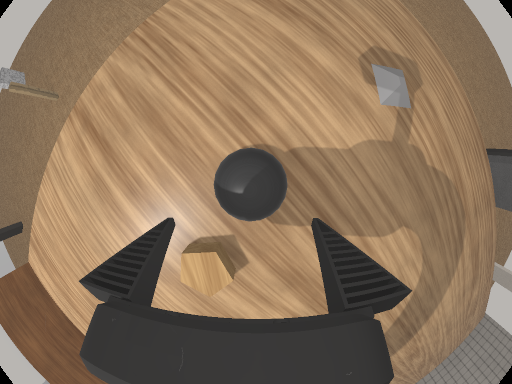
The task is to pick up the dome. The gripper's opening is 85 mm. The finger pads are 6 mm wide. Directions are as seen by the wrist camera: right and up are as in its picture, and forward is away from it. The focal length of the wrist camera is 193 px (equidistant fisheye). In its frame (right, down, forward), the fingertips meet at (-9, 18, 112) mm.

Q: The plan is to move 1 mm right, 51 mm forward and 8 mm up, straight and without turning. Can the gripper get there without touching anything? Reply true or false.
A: false

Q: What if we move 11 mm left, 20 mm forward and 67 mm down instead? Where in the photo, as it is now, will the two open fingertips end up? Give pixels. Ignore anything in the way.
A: (180, 296) and (285, 301)

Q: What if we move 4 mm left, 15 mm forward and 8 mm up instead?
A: (177, 206) and (300, 206)

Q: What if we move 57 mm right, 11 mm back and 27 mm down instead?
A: (266, 273) and (392, 260)

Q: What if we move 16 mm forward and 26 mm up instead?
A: (183, 180) and (305, 179)
